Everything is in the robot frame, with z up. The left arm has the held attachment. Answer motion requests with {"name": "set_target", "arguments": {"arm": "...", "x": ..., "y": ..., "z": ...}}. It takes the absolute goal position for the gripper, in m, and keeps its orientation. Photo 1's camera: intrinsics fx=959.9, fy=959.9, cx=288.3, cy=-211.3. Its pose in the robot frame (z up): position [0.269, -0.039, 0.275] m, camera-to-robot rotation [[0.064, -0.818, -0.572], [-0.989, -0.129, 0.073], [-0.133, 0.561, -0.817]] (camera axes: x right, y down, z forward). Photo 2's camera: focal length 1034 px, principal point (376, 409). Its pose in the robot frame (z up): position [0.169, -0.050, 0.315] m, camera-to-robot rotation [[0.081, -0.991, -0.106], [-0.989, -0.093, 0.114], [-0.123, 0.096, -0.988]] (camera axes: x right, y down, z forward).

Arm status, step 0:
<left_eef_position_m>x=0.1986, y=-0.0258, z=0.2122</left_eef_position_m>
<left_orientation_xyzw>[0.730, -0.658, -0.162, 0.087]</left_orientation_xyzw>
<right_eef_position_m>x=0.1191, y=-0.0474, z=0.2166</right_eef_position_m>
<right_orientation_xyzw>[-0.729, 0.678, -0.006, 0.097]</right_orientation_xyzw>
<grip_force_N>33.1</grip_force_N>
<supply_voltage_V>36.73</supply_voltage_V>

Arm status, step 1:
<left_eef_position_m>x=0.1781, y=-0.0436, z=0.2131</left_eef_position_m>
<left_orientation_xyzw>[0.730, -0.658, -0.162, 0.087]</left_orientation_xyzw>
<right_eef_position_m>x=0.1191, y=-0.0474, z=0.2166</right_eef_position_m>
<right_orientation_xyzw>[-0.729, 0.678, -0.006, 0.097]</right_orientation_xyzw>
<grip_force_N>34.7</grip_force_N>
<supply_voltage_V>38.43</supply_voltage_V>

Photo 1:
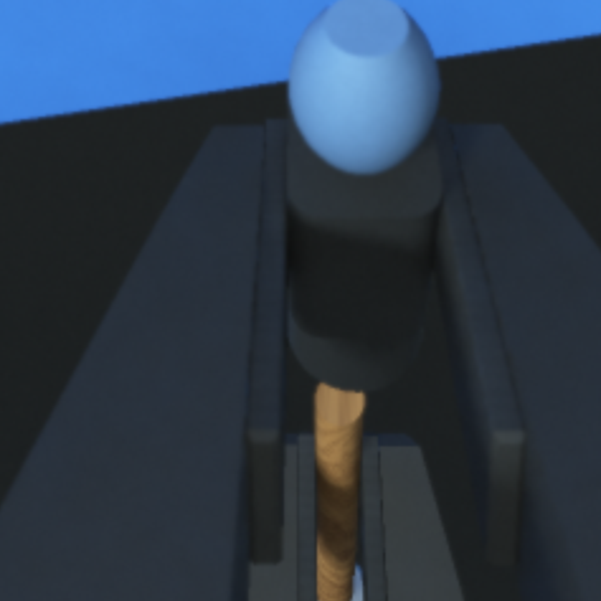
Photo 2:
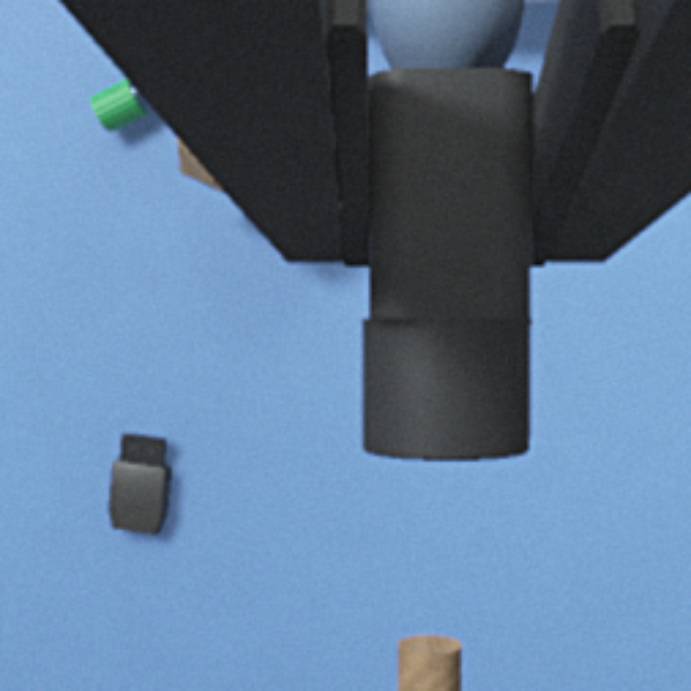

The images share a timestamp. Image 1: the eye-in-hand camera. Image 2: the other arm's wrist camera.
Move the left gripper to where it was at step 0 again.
{"name": "set_target", "arguments": {"arm": "left", "x": 0.1986, "y": -0.0258, "z": 0.2122}}

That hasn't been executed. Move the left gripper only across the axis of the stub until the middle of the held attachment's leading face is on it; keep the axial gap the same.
{"name": "set_target", "arguments": {"arm": "left", "x": 0.1780, "y": -0.0422, "z": 0.2134}}
